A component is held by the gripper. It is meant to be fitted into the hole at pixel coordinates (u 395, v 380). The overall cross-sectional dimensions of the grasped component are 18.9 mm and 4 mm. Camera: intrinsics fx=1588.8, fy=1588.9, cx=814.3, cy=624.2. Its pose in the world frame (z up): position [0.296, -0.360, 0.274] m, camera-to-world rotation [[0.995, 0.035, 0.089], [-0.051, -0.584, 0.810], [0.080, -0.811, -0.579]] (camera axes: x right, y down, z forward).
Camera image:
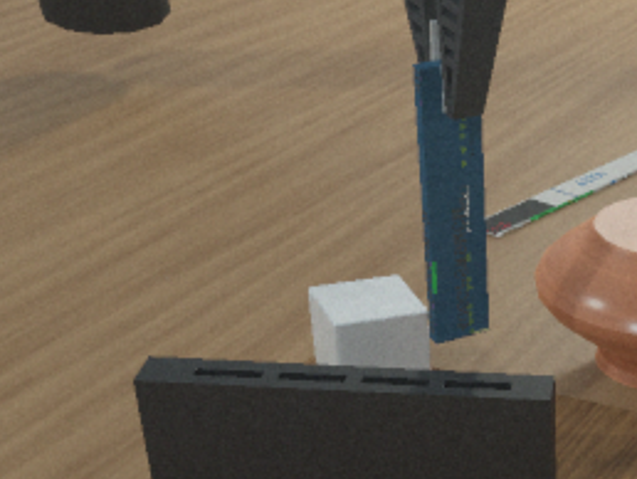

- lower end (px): (460, 335)
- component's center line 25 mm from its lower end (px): (456, 265)
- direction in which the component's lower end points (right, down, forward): [-0.10, 0.75, 0.65]
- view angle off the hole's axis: 63°
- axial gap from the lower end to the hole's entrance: 1 mm
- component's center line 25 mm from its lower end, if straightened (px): (456, 261)
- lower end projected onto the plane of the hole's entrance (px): (460, 338)
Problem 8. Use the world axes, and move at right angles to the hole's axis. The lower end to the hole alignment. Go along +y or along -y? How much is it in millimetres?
31 mm -y
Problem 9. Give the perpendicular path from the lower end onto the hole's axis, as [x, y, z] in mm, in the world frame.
[-15.4, -31.3, 0.0]
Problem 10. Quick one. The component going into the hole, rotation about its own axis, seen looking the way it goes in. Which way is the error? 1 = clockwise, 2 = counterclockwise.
2
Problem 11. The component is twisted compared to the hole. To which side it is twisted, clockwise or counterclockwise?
Counterclockwise
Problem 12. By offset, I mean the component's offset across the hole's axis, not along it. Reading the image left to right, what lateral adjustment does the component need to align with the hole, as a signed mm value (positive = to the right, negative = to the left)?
-21 mm
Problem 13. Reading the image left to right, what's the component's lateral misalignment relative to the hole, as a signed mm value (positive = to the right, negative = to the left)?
+21 mm
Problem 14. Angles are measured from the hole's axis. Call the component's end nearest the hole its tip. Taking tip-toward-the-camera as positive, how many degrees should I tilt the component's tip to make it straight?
5 degrees
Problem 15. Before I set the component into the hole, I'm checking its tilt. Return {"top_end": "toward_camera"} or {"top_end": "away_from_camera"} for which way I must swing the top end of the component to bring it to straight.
{"top_end": "away_from_camera"}
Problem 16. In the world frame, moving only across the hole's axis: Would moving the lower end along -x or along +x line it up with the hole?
-x
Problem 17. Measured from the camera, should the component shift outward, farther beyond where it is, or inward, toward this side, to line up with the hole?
Inward
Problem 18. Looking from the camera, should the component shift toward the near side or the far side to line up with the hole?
Near side
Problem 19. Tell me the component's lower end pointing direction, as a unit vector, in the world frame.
[-0.02, 0.09, -1.00]
